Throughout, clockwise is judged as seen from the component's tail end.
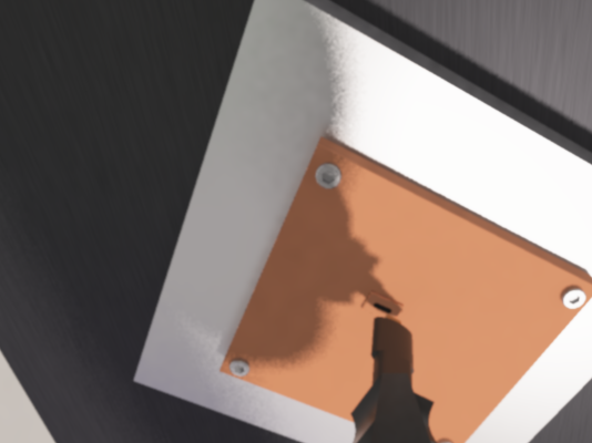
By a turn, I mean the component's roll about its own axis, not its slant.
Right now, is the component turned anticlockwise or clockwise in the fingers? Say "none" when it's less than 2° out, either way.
clockwise
